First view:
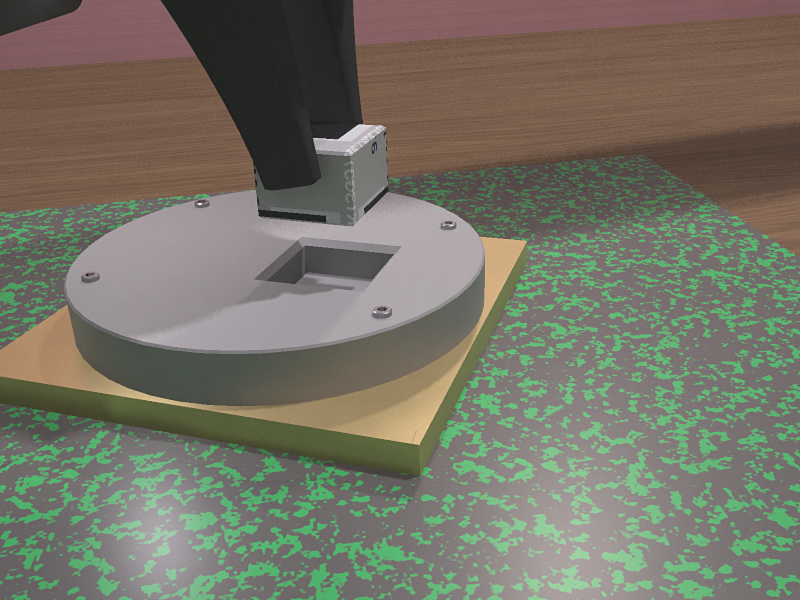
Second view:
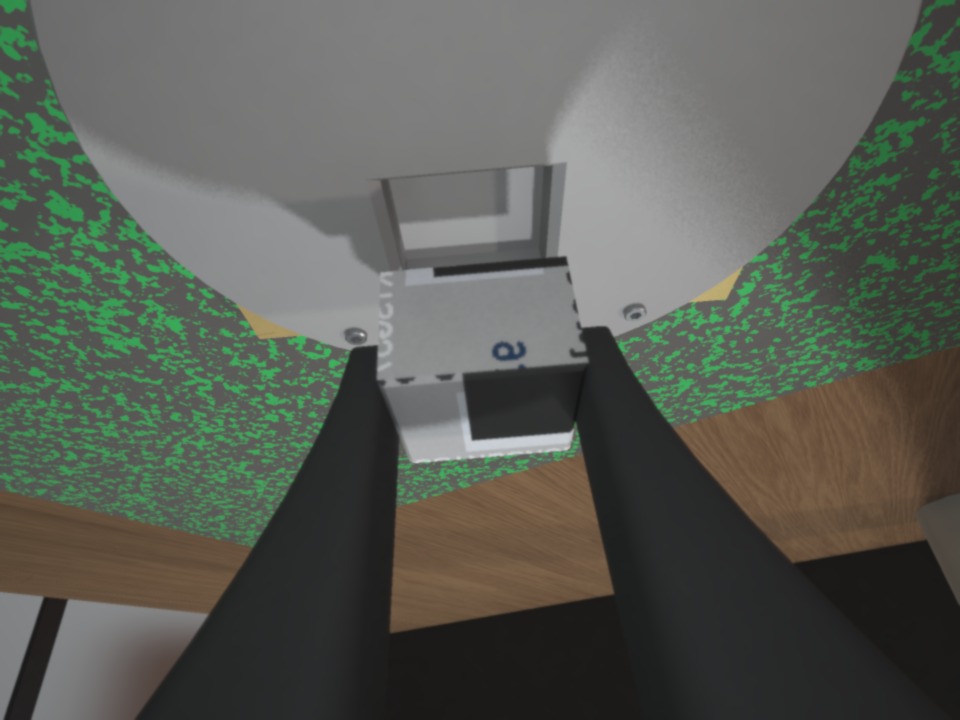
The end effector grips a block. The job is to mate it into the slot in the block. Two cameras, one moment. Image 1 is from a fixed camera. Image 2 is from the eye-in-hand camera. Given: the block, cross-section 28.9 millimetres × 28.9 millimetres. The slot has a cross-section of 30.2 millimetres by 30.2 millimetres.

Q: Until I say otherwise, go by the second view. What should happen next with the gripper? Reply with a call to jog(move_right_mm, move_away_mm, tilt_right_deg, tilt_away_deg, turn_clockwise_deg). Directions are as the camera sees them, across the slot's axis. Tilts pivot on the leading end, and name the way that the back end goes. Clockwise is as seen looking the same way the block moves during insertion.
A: jog(0.1, 0.1, 0, 0, 0)
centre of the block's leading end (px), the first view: (325, 206)
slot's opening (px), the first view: (330, 262)
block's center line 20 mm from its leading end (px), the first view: (321, 139)
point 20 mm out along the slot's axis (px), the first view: (325, 199)
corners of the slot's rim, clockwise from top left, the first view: (262, 277), (304, 239), (393, 248), (359, 288)
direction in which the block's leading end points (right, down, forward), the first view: [0.03, 0.90, 0.44]
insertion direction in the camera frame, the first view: [0.03, 0.90, 0.43]
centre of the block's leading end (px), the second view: (477, 315)
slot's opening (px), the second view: (472, 242)
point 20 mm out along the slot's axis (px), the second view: (479, 325)
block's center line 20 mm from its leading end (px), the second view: (486, 417)
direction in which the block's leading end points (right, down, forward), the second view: [-0.07, -0.84, 0.54]
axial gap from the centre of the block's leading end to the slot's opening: 18 mm
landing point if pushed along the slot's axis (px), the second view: (471, 242)
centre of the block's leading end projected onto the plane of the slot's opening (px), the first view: (329, 262)
